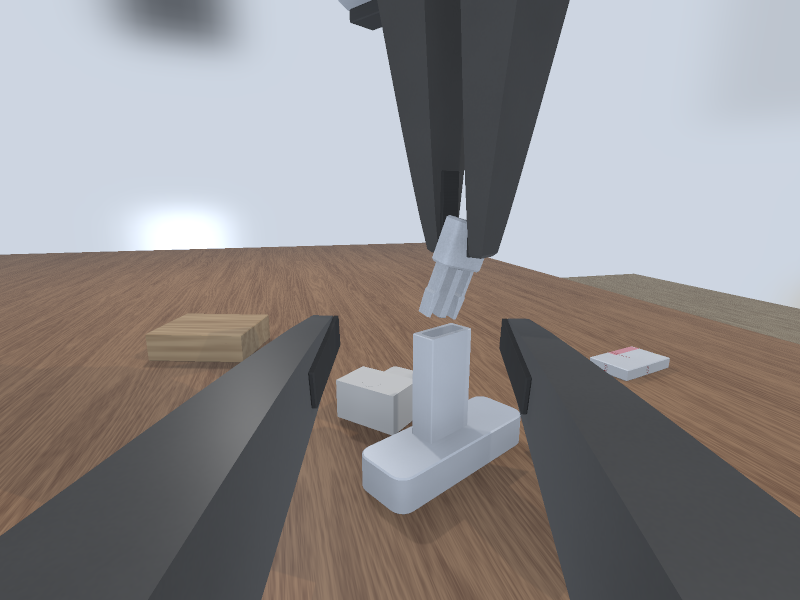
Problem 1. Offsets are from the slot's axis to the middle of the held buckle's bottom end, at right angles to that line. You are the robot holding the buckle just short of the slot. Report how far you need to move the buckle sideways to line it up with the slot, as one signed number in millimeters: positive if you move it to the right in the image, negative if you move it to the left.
+2.7 mm
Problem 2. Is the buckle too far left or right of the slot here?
left
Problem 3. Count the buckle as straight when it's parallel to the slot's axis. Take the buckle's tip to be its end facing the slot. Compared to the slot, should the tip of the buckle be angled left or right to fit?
Right.
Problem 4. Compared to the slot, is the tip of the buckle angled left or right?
Left.
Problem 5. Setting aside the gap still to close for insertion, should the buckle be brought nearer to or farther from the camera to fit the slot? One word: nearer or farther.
farther
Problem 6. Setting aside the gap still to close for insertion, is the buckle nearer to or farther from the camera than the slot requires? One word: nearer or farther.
nearer
